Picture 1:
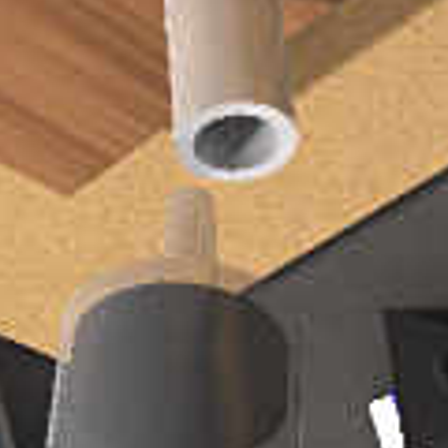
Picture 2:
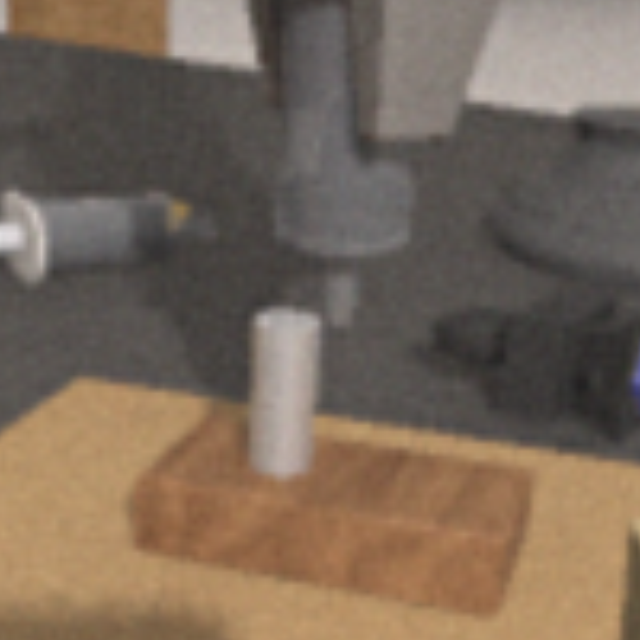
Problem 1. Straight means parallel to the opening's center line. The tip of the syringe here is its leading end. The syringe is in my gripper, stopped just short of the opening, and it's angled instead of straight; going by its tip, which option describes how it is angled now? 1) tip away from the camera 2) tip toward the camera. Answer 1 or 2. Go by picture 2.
1

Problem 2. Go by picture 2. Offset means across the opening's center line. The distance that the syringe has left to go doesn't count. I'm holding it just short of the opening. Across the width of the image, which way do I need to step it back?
To the left.

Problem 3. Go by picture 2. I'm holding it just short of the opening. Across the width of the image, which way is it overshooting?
To the right.
